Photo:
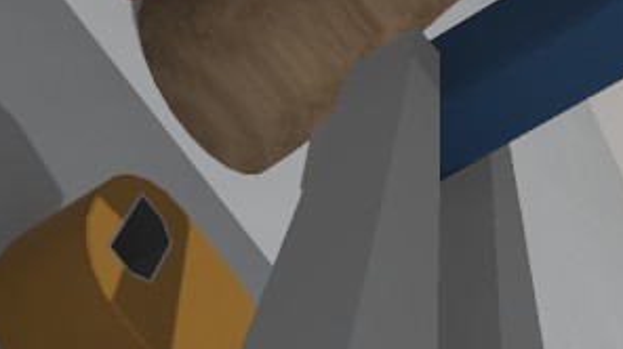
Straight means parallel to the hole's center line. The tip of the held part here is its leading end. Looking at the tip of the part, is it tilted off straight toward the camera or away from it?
Away
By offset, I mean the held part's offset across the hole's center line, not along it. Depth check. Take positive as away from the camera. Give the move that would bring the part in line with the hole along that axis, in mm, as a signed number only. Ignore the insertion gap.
-6.8
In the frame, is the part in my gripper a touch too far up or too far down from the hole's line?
down
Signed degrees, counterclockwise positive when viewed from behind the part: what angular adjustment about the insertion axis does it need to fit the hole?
-9
